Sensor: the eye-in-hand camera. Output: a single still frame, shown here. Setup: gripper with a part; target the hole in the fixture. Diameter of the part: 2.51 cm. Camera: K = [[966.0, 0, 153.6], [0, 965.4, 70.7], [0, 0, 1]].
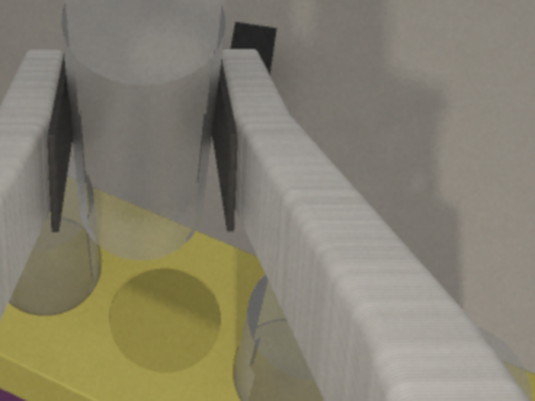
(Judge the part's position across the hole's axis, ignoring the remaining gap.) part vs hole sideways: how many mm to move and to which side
5.6 mm, right
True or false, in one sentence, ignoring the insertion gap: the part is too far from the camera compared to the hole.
True, it is too far from the camera.
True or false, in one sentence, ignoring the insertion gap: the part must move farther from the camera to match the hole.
False, it must not move farther from the camera.
